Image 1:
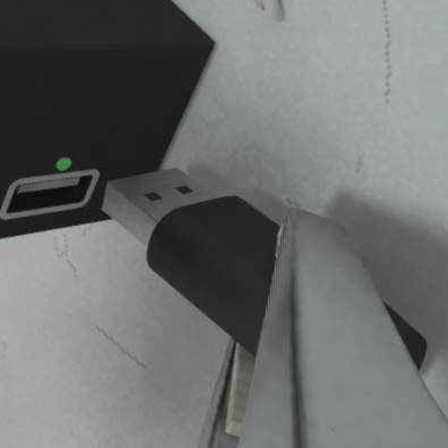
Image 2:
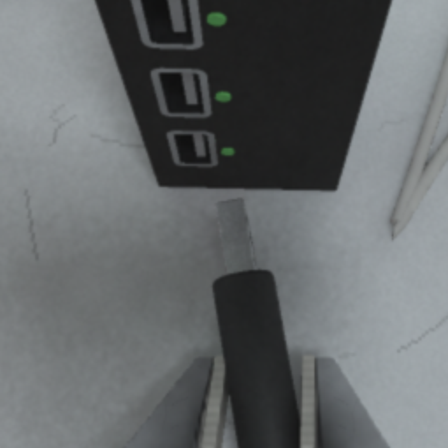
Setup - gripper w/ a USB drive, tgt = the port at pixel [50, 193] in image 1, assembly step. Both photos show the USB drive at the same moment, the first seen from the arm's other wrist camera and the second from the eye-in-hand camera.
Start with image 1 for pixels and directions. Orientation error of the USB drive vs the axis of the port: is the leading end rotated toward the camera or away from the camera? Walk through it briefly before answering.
Leading end at (139, 187)
20 mm back along its center line: (235, 262)
If it were straight, that would be at (227, 285)
The difference has a component of 9.6 px toward the camera
At about 3.59 px/mm, that's 9.6 / 3.59 = 2.7 mm
Its tail end leans asin(2.7 / 20) = 8° that way, so its leading end points away from the camera
Answer: away

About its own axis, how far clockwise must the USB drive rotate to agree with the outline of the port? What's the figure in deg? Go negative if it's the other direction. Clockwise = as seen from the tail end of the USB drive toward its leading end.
+4

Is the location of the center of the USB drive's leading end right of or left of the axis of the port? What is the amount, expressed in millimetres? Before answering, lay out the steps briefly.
Leading end at (139, 187), port at (50, 193)
Gap along the axis ≈ 7.5 mm
Pushed straight in, it lands at (109, 153)
Its miss has a component of 70.8 px right
Scale that way ≈ 7.41 px/mm
Offset = 70.8 / 7.41 = 9.6 mm
Answer: right, 9.6 mm
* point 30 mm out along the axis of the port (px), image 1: (176, 346)
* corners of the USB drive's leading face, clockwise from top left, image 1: (106, 180), (177, 166), (171, 194), (100, 209)
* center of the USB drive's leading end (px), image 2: (232, 211)
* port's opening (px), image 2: (193, 149)
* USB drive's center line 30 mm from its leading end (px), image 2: (263, 395)
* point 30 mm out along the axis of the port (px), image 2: (186, 342)
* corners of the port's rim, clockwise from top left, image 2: (172, 133), (207, 134), (212, 164), (180, 163)
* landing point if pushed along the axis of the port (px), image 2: (233, 167)
